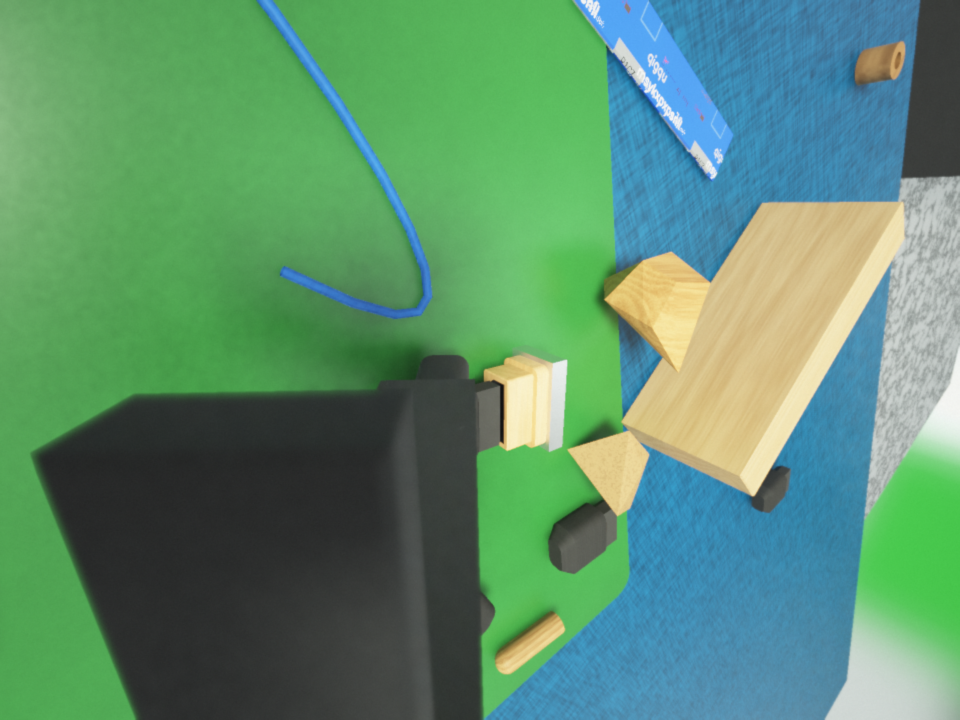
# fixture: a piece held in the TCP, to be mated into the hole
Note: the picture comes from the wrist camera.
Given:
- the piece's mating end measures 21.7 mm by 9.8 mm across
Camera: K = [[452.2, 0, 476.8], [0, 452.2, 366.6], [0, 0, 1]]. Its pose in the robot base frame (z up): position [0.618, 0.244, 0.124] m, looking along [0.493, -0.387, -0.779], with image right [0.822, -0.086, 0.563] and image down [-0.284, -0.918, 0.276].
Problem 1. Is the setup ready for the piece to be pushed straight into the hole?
Yes. It's lined up and straight, so push it straight in.
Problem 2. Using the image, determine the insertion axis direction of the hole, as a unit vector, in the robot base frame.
[1.00, -0.09, 0.00]
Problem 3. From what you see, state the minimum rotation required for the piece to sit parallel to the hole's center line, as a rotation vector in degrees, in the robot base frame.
[0, 0, 0]
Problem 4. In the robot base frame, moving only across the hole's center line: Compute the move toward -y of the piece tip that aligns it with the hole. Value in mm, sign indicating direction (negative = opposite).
0.1
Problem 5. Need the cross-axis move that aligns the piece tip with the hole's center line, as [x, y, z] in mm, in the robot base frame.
[0.0, -0.1, 0.1]
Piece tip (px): [491, 410]
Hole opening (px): [495, 410]
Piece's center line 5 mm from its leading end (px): [479, 414]
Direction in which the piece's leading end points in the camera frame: [0.83, -0.20, 0.53]
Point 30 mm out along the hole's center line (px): [416, 434]
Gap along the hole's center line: 1.4 mm
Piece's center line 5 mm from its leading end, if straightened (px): [479, 414]
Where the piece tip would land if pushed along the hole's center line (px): [494, 409]
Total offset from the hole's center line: 0.2 mm
